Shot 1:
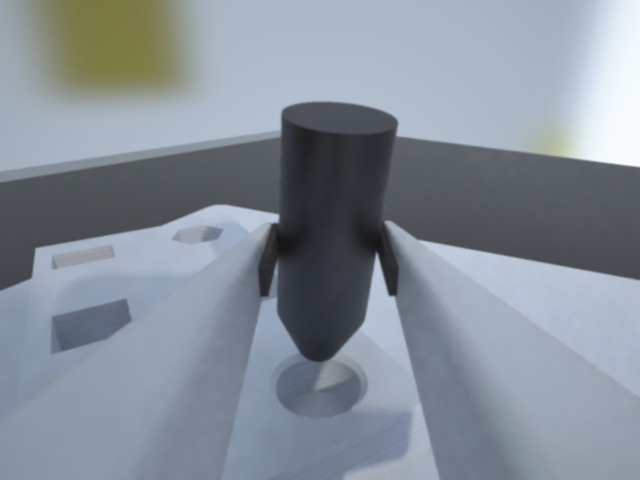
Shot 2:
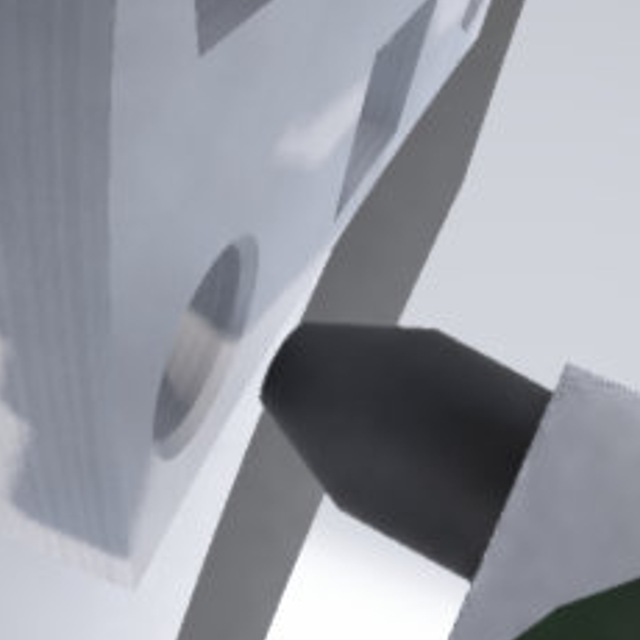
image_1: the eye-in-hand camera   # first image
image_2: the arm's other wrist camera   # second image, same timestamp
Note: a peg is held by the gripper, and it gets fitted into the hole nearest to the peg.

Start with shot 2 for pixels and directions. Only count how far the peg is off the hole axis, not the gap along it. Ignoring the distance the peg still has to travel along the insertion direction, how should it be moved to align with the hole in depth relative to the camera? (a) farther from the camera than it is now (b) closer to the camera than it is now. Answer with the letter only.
b

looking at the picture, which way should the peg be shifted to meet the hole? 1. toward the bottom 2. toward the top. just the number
1

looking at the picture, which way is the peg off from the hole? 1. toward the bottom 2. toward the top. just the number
2

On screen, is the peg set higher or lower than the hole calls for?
higher

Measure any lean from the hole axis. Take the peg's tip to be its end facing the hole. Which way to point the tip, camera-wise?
Toward the camera.

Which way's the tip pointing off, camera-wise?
Away from the camera.

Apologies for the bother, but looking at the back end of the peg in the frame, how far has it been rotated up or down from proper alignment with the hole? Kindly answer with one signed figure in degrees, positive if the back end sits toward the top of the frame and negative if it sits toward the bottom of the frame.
-7°

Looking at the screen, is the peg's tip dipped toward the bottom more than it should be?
No

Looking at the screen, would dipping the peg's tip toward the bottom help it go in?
Yes
